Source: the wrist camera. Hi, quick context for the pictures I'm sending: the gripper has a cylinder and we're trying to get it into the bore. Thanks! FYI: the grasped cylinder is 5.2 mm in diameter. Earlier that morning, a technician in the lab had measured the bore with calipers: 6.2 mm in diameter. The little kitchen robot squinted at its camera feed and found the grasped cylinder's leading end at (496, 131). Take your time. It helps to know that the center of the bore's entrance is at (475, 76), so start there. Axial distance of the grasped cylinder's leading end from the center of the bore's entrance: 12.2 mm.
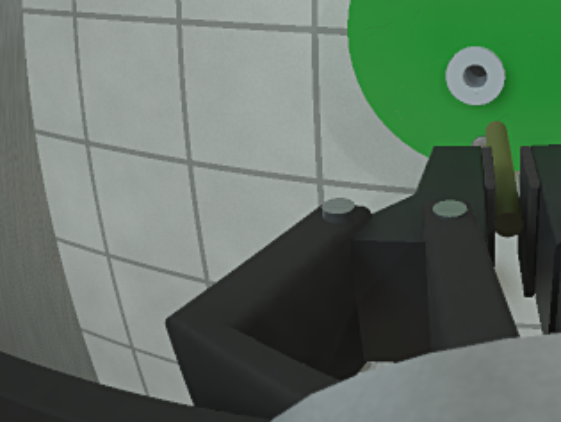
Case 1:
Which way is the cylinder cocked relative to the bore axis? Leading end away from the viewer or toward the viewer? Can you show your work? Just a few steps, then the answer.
Leading end at (496, 131)
30 mm back along its center line: (504, 192)
If it were straight, that would be at (486, 181)
The difference has a component of 6.8 px away from the viewer
At about 4.77 px/mm, that's 6.8 / 4.77 = 1.4 mm
Its back end leans asin(1.4 / 30) = 3° that way, so its leading end points toward the viewer
Answer: toward
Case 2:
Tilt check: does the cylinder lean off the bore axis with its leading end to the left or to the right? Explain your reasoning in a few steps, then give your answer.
Leading end at (496, 131)
30 mm back along its center line: (504, 192)
If it were straight, that would be at (486, 181)
The difference has a component of 20.4 px to the right
At about 5.28 px/mm, that's 20.4 / 5.28 = 3.9 mm
Its back end leans asin(3.9 / 30) = 7° that way, so its leading end points to the left
Answer: left
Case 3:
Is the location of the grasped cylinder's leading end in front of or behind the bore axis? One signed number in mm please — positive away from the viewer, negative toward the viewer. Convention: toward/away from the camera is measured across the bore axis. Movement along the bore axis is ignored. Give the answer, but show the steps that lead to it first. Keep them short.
Leading end at (496, 131), bore at (475, 76)
Gap along the axis ≈ 12.2 mm
Pushed straight in, it lands at (499, 116)
Its miss has a component of 31.1 px away from the viewer
Scale that way ≈ 3.77 px/mm
Offset = 31.1 / 3.77 = 8.2 mm
Answer: +8.2
